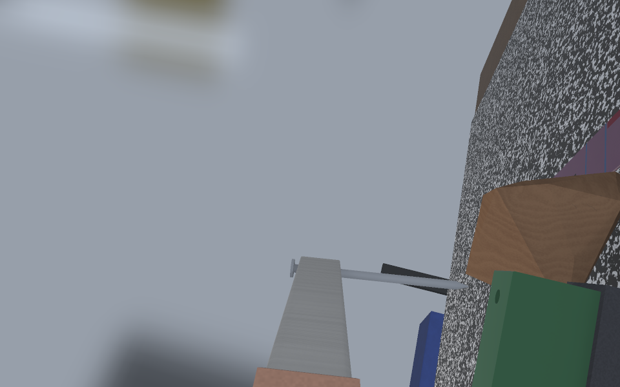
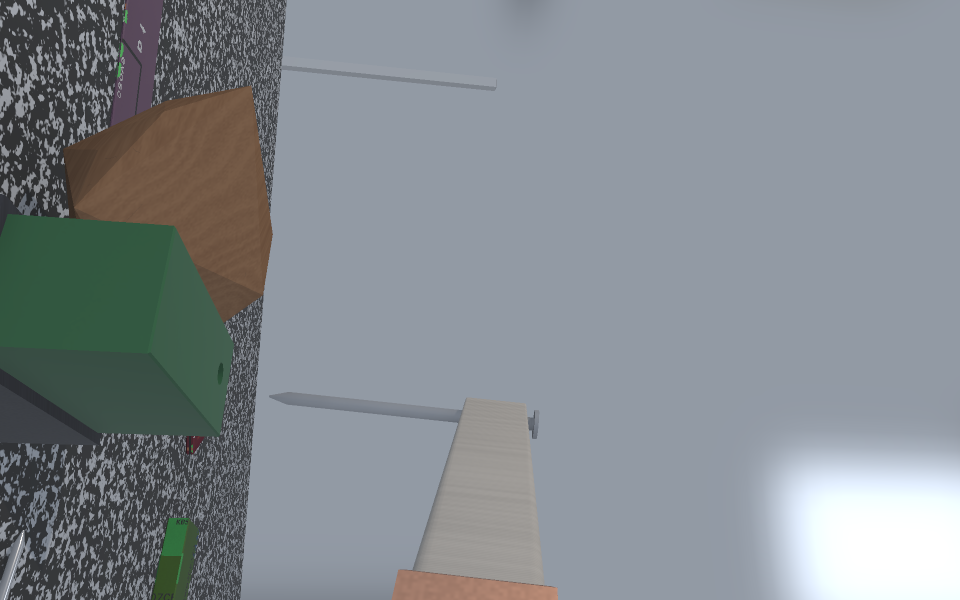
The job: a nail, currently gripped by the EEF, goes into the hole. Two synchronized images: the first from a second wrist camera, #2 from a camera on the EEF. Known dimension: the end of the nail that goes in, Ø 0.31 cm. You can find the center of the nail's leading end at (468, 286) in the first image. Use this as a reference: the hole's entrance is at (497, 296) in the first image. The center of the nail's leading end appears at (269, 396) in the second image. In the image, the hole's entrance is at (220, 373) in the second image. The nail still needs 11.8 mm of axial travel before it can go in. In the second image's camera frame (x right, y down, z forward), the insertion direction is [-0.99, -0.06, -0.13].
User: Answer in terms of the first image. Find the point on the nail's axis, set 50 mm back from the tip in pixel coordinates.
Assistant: (331, 272)
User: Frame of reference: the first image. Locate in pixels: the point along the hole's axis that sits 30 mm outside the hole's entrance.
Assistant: (416, 276)
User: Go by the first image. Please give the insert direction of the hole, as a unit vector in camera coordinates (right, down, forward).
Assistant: [0.96, 0.22, -0.16]
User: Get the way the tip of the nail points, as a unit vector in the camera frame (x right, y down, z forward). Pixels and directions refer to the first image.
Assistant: [0.99, 0.10, -0.04]
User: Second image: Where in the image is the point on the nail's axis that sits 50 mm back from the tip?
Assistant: (475, 418)
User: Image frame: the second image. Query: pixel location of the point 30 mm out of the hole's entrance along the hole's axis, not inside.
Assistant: (347, 379)
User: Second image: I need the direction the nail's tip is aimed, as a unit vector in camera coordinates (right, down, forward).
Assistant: [-0.99, -0.10, 0.04]
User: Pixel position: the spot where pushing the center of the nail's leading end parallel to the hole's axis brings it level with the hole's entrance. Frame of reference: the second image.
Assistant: (218, 394)
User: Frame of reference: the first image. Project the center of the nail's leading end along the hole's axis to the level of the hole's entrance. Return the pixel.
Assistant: (501, 294)
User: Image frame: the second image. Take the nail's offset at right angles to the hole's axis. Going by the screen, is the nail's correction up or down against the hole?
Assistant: The correction is up on the screen.
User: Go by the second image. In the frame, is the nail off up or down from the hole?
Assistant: down
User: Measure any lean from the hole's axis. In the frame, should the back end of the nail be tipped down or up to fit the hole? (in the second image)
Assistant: up
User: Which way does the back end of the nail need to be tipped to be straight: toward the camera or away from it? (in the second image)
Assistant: The back end needs to be tipped away from the camera.
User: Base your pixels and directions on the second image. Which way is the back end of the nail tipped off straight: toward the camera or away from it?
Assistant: The back end is tipped toward the camera.
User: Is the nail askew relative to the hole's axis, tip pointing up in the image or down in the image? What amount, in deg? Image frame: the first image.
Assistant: Up, 8°
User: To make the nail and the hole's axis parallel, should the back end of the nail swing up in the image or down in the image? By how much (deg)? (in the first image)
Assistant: Up, 8°
